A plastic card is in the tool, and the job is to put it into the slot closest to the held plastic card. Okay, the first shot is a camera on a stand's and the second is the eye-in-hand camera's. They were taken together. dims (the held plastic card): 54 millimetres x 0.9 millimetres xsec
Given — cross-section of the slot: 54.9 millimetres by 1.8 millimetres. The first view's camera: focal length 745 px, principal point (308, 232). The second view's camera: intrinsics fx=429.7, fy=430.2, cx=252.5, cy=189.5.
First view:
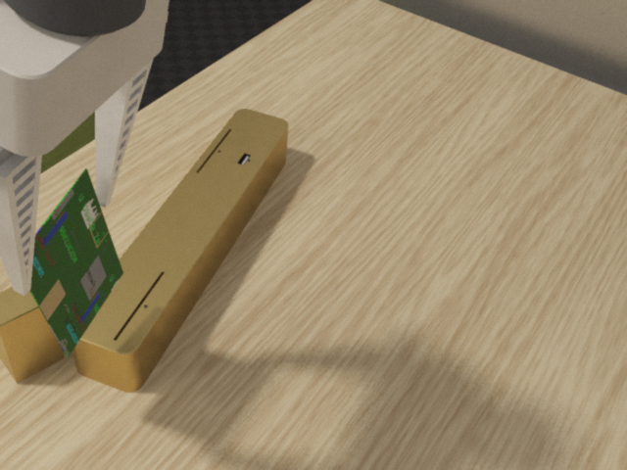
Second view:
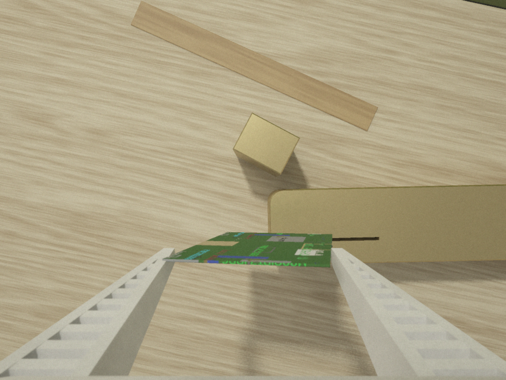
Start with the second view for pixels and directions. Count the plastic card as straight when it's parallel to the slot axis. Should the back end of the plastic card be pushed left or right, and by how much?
Right, 11°
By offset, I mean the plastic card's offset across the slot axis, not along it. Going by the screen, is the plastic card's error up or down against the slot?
The error is up on the screen.
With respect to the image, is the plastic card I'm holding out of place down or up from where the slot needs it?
up
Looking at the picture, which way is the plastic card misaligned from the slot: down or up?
Up
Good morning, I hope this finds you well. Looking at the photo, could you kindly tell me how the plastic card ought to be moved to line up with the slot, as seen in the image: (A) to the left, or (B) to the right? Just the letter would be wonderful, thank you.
B
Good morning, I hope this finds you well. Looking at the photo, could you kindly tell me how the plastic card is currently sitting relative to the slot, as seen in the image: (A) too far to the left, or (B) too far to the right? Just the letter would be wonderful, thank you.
A
